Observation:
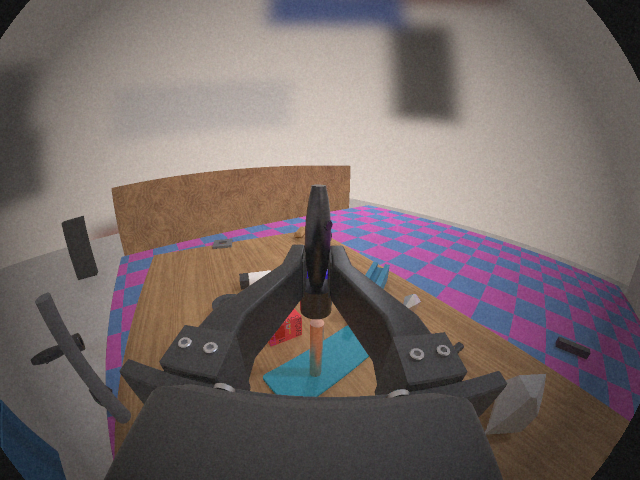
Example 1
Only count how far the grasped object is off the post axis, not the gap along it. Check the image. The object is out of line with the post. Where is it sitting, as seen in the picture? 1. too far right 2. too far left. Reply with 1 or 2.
2
